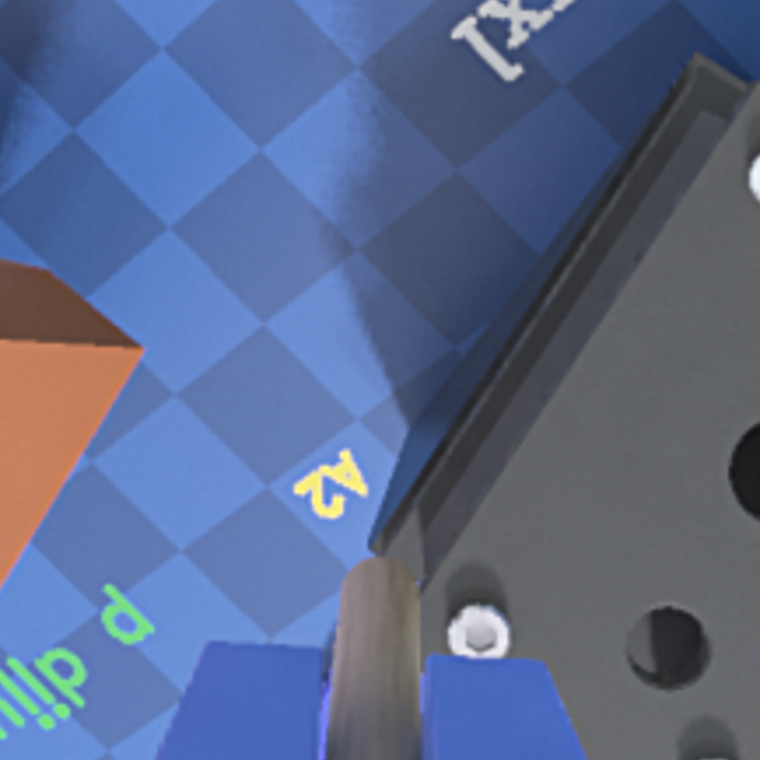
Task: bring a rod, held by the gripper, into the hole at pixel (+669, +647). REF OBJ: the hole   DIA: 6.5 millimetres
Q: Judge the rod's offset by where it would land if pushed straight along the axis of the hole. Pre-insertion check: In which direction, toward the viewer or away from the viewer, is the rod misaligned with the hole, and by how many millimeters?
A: Toward the viewer, 10 mm
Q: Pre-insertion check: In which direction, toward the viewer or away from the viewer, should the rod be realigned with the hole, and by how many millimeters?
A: Away from the viewer, 10 mm
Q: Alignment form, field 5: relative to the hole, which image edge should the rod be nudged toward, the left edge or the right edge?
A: Right edge
